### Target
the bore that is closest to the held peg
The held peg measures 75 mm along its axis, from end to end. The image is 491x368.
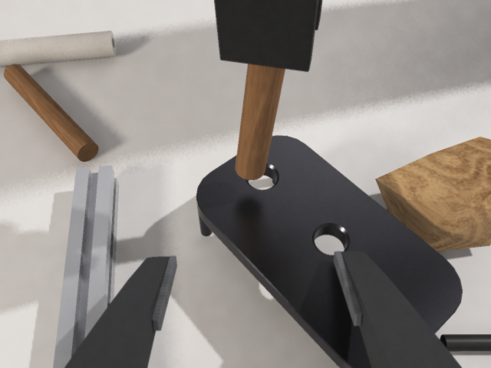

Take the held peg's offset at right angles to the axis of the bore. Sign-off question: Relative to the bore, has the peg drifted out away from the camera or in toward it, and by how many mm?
In toward the camera, 6.2 mm

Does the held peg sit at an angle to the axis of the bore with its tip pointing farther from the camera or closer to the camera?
Closer

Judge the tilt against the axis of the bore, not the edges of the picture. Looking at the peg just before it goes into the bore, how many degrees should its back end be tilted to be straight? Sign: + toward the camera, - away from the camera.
+3°

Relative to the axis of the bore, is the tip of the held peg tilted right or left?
Left

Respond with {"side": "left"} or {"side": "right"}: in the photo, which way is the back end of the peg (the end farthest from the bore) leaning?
{"side": "right"}

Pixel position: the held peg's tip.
(250, 168)

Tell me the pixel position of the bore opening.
(262, 176)

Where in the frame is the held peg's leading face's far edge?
(250, 157)

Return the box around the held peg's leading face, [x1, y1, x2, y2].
[235, 157, 265, 180]

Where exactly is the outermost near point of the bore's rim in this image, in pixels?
(261, 188)

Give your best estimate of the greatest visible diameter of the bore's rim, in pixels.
30 px

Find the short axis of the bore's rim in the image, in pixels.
24 px

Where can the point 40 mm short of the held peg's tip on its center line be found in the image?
(264, 79)

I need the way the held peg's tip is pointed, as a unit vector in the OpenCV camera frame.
[-0.10, 0.62, 0.78]

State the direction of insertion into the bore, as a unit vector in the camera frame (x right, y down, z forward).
[-0.01, 0.59, 0.81]

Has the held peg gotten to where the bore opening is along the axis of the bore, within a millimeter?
No

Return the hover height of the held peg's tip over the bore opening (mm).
12.3 mm

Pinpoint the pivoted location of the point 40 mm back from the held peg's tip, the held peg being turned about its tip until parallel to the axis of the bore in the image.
(252, 82)

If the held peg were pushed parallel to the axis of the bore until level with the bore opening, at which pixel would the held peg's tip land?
(249, 188)
